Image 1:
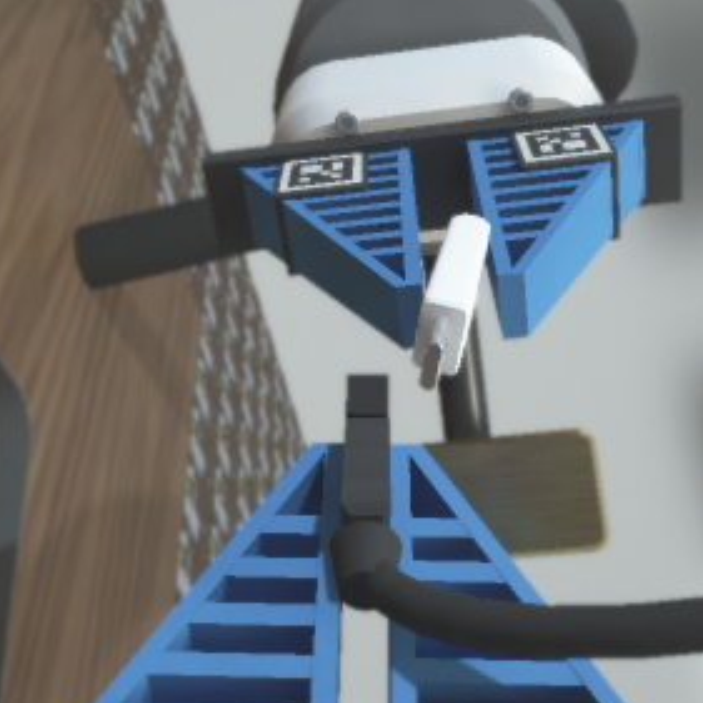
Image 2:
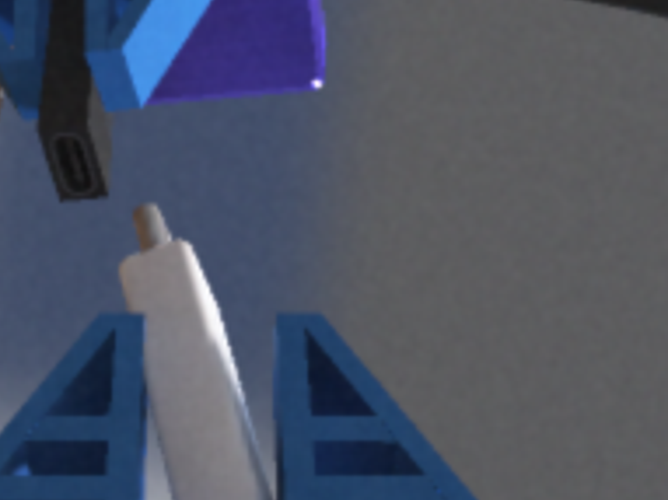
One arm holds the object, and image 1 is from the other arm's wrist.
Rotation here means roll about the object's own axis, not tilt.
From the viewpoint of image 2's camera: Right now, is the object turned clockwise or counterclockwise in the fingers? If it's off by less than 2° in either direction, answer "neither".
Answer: counterclockwise
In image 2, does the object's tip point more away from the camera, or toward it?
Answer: away
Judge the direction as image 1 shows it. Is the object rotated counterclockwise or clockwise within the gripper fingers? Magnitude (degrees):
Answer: clockwise, 15°
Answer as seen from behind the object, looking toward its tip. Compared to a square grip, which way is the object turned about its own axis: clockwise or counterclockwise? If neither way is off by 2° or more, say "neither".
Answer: counterclockwise
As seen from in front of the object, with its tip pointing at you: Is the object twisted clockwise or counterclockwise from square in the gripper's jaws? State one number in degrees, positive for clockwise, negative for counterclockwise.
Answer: 15
